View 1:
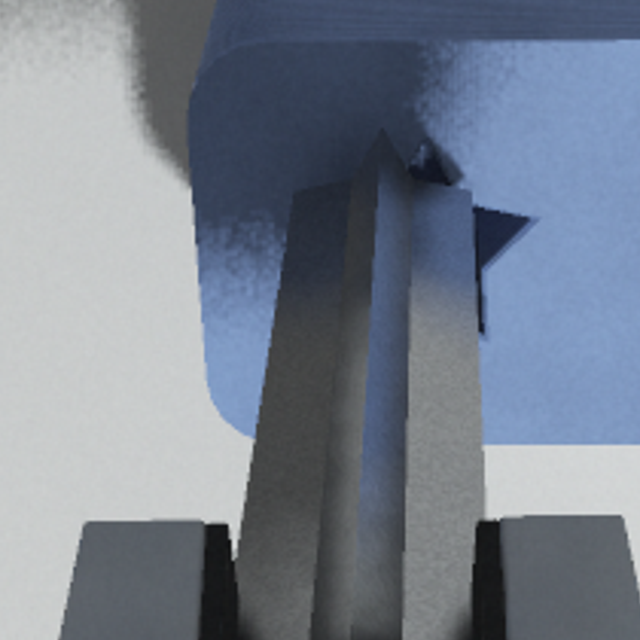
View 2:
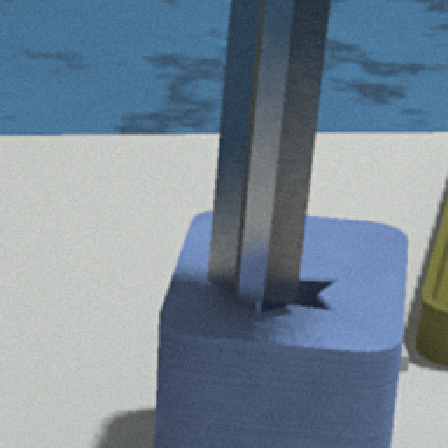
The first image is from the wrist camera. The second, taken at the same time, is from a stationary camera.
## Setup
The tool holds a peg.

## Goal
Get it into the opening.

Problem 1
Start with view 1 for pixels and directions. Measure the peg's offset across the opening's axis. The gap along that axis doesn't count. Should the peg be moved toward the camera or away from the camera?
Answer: away from the camera
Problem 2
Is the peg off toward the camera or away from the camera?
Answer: toward the camera
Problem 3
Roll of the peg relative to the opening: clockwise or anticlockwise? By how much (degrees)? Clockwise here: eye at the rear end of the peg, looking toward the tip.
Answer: 1° anticlockwise
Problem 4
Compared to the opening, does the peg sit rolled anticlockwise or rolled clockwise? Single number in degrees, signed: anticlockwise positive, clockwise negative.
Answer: +1
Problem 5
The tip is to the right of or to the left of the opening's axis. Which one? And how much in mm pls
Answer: 4.3 mm left
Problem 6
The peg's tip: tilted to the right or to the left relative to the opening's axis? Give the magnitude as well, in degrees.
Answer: 2° right
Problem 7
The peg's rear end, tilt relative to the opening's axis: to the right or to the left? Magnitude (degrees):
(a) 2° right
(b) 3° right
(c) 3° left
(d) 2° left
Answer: d
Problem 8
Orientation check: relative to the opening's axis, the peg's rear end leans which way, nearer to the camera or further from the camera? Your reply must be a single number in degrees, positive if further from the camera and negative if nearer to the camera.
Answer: +2
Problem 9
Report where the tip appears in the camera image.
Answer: (382, 218)
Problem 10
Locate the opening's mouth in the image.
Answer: (423, 253)
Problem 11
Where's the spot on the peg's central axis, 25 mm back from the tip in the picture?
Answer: (376, 334)
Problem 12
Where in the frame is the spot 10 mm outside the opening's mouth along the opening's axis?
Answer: (425, 294)
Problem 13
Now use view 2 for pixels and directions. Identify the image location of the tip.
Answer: (257, 287)
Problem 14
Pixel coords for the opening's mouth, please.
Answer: (282, 289)
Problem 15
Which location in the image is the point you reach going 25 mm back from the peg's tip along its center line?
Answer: (268, 169)
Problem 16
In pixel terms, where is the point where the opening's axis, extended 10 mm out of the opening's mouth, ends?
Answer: (286, 243)
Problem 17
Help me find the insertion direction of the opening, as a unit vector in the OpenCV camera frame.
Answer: [-0.05, 0.88, 0.47]
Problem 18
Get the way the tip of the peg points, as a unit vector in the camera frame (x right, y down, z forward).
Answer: [-0.07, 0.86, 0.50]
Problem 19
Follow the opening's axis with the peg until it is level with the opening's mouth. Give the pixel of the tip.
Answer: (256, 296)
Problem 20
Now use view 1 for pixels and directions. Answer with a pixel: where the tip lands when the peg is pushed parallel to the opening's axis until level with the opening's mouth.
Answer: (382, 211)
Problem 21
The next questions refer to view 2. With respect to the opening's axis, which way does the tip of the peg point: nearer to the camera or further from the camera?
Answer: Further
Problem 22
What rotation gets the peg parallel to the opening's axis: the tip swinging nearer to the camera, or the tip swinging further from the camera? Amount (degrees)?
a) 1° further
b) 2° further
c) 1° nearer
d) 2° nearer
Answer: d
